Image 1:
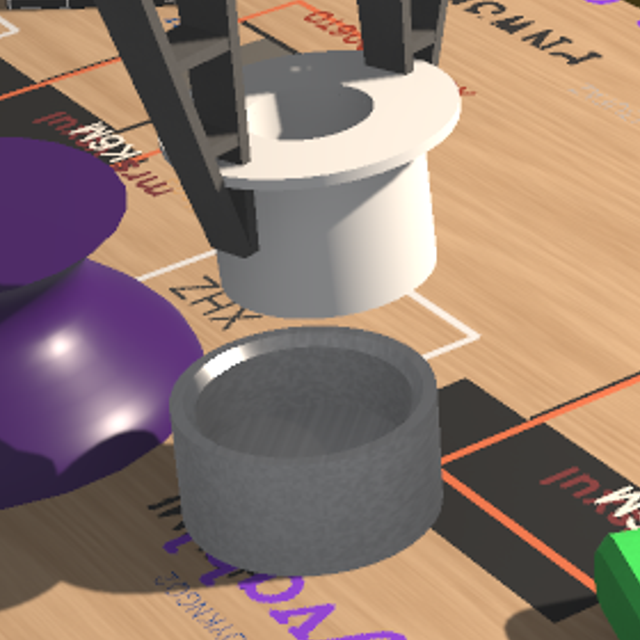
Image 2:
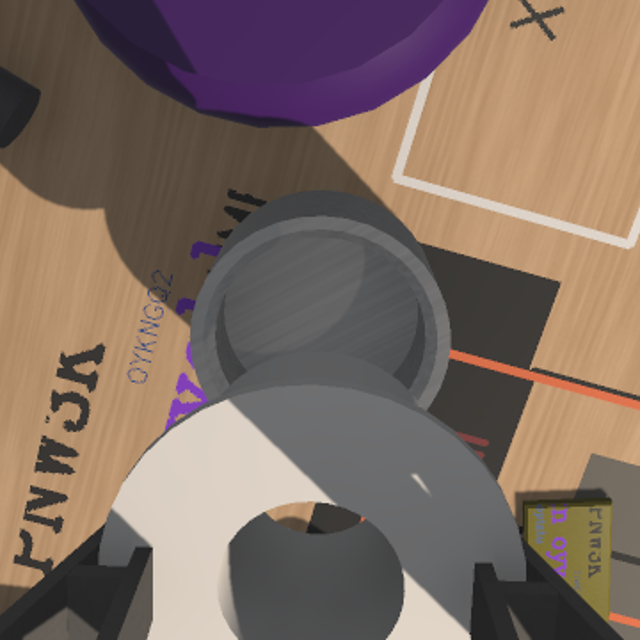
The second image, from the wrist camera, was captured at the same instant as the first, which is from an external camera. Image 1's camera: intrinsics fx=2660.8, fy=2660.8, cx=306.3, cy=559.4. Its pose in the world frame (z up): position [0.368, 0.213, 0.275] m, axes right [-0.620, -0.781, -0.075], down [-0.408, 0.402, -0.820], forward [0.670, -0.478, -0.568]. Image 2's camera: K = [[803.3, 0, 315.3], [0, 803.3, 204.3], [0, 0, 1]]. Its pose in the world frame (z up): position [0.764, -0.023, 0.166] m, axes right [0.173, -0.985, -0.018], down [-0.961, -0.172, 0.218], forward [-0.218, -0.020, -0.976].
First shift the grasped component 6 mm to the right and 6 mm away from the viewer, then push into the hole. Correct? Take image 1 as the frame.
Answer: No. That move goes the wrong way. Tilt the grasped component's tail end 3° to the right, pivoting on its leading end. Shift the grasped component 6 mm to the left and 6 mm away from the viewer. Then push it straight in.
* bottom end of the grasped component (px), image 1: (328, 266)
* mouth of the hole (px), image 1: (302, 392)
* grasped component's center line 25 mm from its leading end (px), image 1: (311, 135)
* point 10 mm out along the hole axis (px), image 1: (298, 345)
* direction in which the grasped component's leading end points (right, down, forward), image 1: [0.12, 0.83, 0.55]
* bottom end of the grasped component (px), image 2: (317, 468)
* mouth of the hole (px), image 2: (320, 342)
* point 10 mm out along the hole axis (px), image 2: (319, 364)
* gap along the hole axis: 29 mm
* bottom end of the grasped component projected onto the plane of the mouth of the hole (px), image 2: (320, 386)
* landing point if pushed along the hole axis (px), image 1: (339, 407)
